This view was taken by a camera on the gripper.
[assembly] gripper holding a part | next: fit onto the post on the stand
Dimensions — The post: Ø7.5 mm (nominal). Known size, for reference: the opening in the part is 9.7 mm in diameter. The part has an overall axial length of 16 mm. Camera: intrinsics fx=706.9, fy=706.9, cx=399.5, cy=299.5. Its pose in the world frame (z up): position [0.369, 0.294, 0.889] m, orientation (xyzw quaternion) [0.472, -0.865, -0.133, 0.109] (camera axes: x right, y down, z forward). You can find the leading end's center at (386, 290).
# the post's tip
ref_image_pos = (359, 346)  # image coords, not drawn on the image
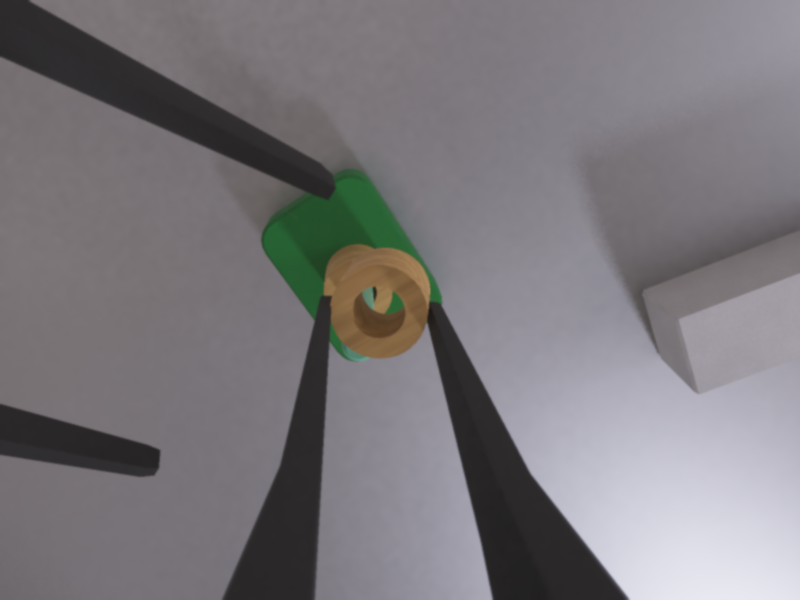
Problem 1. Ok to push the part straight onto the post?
Not yet. Tilt the part's tail end 7° right and 4° away from the camera, pivoting on its leading end. Move the part 6.3 mm left and 12.9 mm away from the camera. Then push it straight on.
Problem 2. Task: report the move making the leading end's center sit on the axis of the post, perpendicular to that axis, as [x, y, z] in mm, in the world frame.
[-8.2, 11.8, 0.0]
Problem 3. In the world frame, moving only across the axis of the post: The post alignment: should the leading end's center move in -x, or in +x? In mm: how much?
-x, 8.2 mm
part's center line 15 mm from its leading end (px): (378, 311)
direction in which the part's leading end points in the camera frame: [0.07, -0.26, 0.96]
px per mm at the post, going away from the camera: 4.4
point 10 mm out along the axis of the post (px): (359, 367)
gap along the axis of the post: 2.6 mm
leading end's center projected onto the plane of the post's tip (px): (385, 286)
